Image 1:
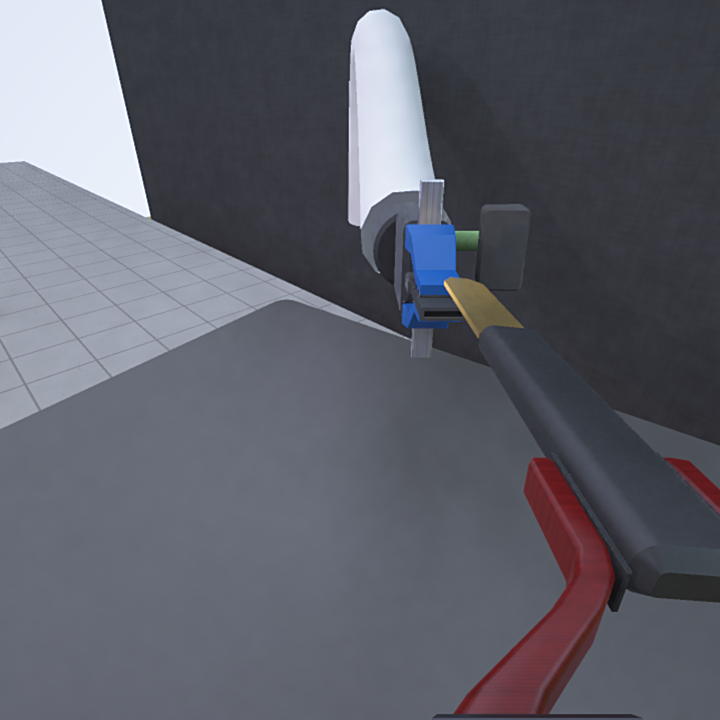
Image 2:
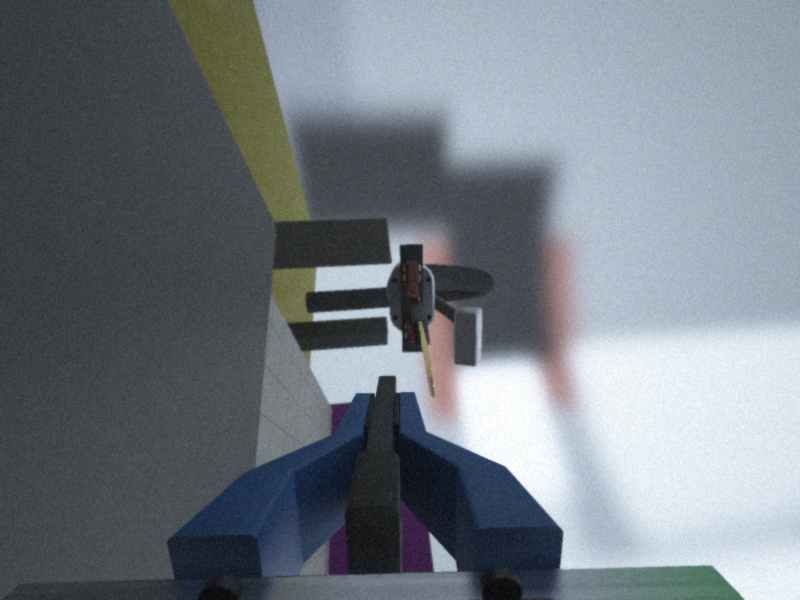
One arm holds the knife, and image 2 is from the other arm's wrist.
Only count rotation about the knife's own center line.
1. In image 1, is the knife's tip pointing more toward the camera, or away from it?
Away
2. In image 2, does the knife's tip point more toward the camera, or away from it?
Toward
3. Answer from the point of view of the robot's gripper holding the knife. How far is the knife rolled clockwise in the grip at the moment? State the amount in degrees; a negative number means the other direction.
6.1
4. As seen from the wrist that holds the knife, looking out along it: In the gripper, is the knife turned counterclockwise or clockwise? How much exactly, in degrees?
Clockwise, 6.1°
